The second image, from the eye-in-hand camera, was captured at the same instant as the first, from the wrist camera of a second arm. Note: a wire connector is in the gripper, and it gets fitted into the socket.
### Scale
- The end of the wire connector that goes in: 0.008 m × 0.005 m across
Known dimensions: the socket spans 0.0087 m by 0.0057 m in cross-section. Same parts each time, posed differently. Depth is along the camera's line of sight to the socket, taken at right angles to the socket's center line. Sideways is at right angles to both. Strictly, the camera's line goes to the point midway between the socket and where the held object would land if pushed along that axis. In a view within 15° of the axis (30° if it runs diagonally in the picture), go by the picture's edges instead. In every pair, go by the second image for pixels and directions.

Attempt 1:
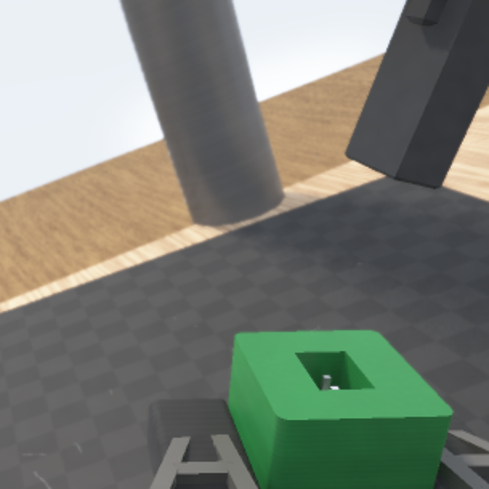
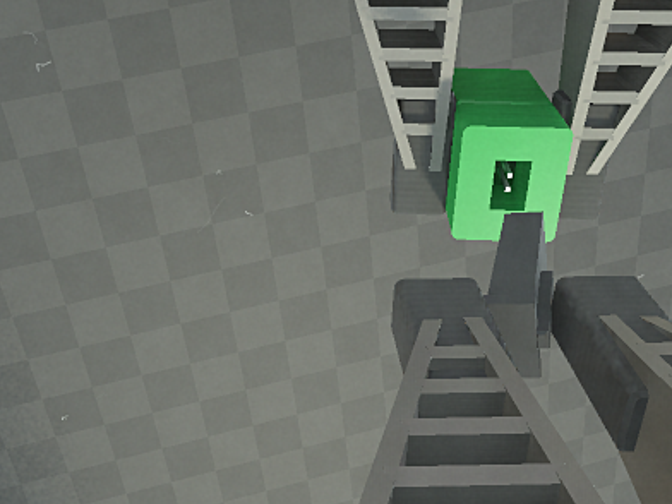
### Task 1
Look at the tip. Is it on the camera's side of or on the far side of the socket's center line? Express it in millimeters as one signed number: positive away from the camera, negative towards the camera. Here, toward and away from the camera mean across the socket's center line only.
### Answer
-2

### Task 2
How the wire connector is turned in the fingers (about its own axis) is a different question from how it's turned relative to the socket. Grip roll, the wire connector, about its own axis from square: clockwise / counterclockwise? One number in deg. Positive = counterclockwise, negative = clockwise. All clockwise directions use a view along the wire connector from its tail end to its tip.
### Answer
+12.2

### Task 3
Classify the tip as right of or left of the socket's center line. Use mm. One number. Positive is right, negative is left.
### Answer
-1

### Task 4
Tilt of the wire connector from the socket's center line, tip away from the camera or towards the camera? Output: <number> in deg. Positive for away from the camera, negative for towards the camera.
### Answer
+7.0

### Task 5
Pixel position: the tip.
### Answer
(526, 237)

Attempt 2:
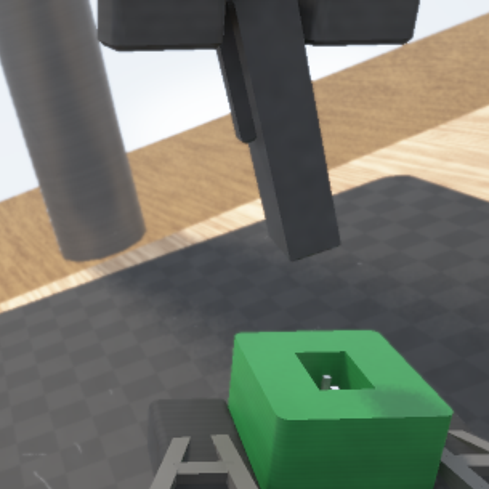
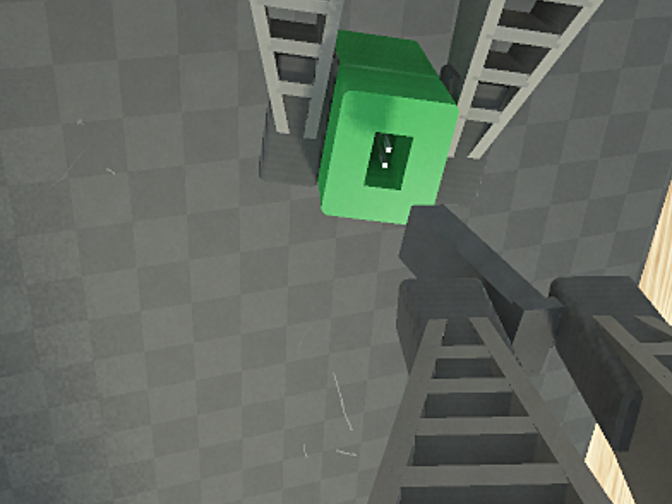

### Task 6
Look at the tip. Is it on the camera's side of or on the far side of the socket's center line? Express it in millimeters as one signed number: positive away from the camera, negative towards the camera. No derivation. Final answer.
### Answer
+5

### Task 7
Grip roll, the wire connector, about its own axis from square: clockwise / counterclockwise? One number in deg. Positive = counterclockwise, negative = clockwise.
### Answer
-8.8

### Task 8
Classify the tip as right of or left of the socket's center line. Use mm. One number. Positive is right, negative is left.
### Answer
+1

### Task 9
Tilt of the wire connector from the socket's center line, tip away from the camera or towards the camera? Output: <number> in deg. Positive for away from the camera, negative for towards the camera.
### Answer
-8.8

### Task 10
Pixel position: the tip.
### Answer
(419, 229)

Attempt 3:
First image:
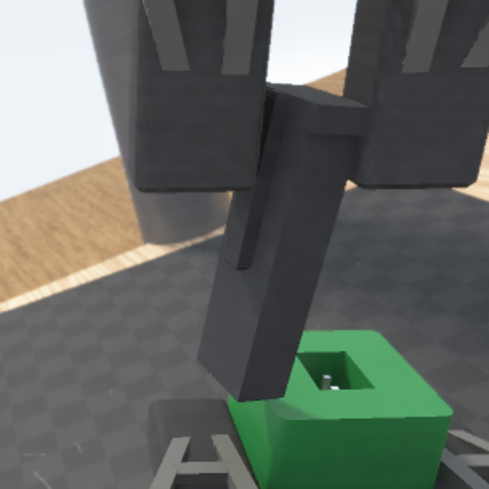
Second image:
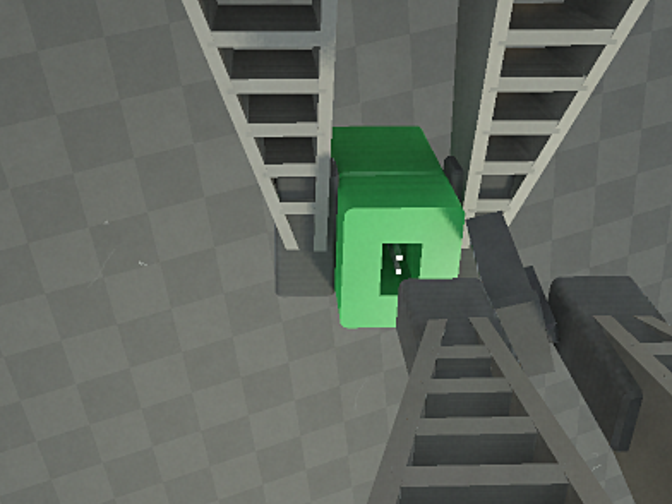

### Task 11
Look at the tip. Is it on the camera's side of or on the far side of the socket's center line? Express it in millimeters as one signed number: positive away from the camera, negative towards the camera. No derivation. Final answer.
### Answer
-1

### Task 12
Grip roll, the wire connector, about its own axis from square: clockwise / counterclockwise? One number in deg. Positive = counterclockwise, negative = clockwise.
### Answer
+17.9

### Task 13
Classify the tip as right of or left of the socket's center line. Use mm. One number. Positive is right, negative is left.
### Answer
+13

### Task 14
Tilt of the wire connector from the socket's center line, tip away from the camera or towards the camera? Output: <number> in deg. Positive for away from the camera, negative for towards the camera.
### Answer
+5.1

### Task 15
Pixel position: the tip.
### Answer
(488, 239)

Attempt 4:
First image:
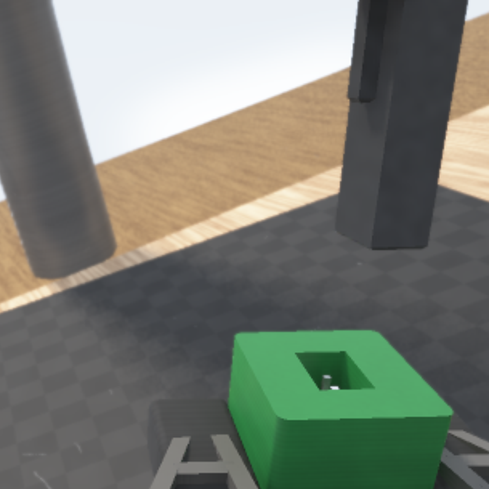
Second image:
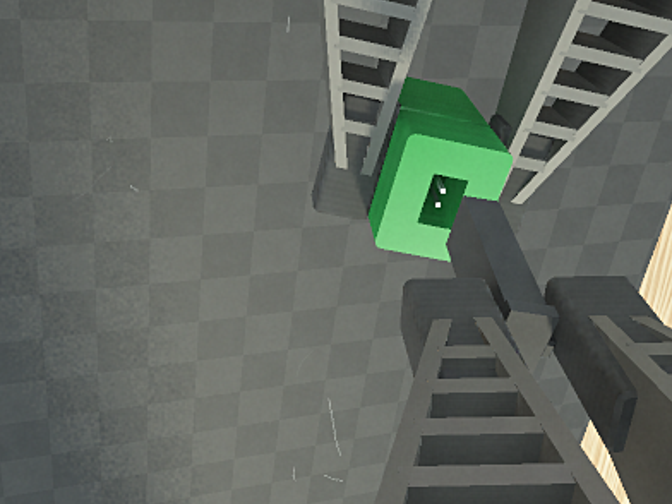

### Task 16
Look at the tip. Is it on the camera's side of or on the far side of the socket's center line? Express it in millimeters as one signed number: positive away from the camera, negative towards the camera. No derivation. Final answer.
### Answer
-3

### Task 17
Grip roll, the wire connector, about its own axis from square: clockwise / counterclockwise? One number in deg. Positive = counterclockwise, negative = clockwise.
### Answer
-10.8

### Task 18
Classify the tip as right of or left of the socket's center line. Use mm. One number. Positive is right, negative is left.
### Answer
+2

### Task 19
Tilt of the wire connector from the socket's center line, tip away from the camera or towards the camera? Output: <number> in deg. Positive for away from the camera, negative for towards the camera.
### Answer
-4.1

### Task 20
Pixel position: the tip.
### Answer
(471, 222)

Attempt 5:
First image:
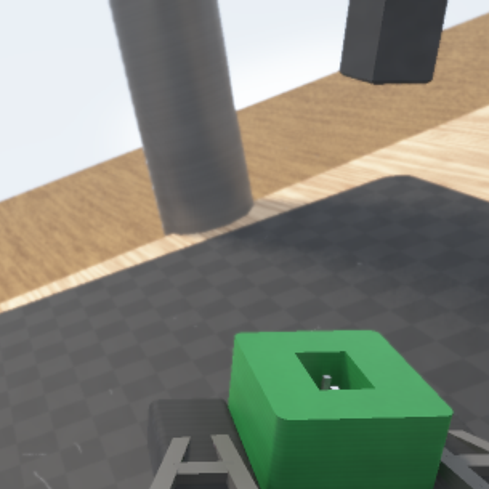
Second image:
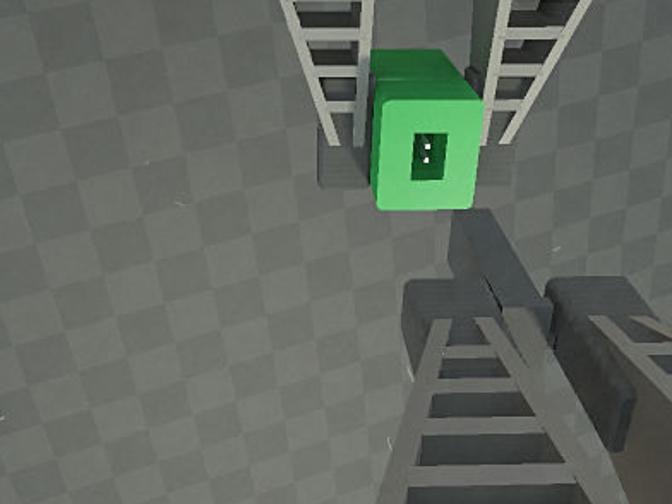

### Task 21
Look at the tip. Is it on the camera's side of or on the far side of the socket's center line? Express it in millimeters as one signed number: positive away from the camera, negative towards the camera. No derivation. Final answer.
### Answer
0

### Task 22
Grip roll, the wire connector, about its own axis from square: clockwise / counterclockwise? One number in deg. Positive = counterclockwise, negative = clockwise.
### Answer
0.0

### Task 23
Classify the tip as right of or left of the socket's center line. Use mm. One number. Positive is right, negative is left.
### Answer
0

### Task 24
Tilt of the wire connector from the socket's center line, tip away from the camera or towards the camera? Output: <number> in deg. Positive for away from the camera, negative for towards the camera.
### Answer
0.0

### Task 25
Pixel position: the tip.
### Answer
(467, 233)
